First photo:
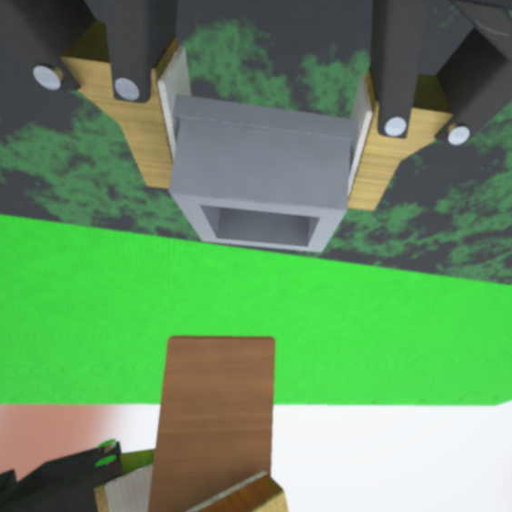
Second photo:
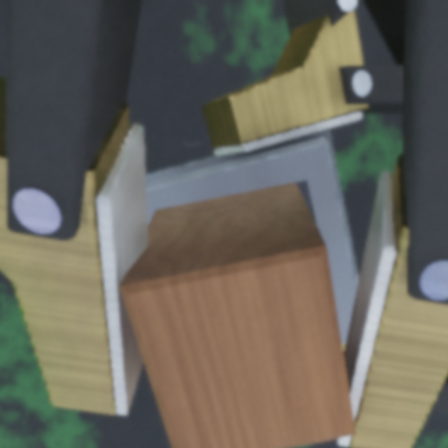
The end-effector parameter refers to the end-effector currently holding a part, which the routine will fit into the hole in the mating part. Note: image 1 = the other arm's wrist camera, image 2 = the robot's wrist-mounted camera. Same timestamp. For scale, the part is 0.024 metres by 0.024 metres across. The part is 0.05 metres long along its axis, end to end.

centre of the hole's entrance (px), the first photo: (262, 229)
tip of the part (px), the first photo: (226, 338)
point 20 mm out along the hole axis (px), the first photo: (255, 299)
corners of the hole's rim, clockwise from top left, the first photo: (199, 204), (320, 217), (307, 246), (216, 238)
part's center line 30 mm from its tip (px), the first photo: (217, 467)
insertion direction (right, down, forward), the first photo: [0.06, -0.97, 0.24]
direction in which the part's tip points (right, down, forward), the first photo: [0.00, -0.96, 0.28]
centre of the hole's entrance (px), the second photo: (258, 269)
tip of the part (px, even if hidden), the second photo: (242, 268)
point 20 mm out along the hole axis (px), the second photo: (254, 290)
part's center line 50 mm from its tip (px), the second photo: (247, 367)
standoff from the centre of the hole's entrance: 30.7 mm
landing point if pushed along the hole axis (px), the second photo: (249, 239)
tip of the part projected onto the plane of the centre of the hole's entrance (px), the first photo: (239, 226)
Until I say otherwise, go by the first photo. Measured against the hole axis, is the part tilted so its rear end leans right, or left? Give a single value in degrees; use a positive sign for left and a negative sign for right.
-3
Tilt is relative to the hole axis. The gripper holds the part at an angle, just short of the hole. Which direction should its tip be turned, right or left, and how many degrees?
Right, 3 degrees
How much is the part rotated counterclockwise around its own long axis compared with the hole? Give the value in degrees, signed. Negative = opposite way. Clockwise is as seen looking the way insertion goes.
-3
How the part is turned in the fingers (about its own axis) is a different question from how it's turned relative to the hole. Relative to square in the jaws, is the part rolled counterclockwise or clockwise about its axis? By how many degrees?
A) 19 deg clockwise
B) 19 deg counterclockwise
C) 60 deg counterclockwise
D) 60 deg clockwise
B
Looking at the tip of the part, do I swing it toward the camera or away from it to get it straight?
Toward
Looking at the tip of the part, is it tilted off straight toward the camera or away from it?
Away
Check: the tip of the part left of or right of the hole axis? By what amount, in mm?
left, 6.3 mm
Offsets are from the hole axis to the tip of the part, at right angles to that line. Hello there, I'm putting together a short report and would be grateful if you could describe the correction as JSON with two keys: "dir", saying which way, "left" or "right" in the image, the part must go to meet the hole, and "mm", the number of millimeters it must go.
{"dir": "right", "mm": 6.3}
